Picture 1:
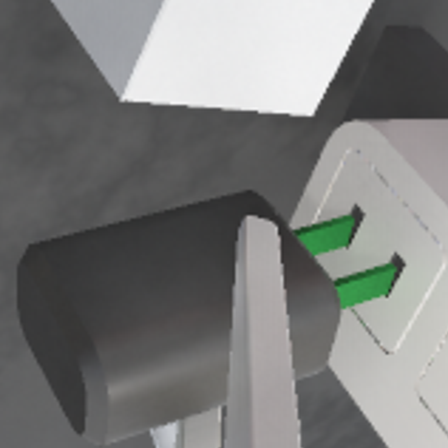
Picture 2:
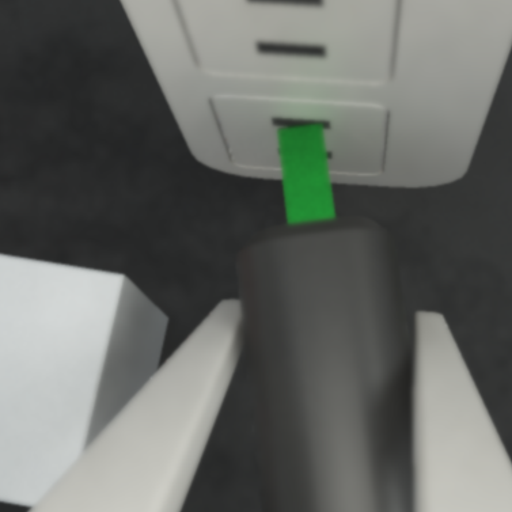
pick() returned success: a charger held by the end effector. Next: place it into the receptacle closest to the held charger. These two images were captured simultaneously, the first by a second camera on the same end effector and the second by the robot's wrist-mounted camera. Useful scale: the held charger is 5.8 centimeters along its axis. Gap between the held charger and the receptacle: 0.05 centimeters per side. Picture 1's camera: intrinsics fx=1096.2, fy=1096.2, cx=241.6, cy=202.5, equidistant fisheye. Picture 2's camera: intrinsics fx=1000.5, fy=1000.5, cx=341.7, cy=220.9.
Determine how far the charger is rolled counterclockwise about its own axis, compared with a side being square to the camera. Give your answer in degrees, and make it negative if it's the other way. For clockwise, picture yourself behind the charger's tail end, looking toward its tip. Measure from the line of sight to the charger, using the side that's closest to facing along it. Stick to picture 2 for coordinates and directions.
1

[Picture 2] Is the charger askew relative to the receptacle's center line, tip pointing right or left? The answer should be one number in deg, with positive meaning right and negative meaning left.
-11

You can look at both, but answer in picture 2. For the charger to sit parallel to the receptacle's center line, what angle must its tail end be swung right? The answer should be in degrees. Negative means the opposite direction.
-11
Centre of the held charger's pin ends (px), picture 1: (370, 253)
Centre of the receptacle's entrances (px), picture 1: (370, 250)
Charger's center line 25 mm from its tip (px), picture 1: (243, 291)
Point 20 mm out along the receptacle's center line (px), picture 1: (277, 261)
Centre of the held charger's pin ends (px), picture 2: (302, 142)
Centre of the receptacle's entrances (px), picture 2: (303, 139)
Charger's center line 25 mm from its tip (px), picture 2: (324, 311)
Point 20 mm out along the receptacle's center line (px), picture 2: (291, 273)
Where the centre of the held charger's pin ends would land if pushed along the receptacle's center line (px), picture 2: (303, 137)
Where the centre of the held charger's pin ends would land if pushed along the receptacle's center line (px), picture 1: (373, 253)
